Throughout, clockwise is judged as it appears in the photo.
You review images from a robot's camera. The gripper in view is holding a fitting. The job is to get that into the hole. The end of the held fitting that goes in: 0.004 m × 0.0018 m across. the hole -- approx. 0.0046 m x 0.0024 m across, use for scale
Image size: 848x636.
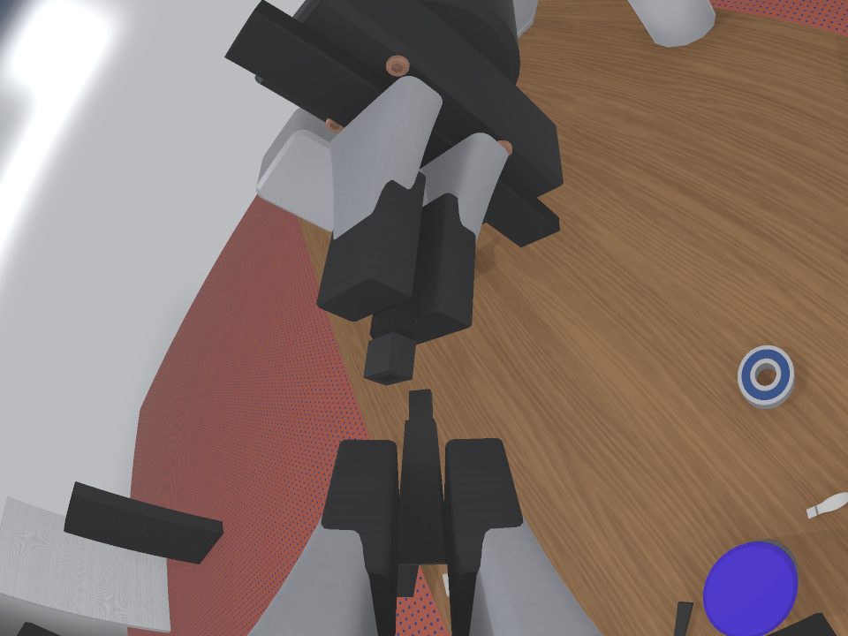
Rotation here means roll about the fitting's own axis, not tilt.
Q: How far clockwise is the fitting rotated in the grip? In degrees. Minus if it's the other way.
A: -12
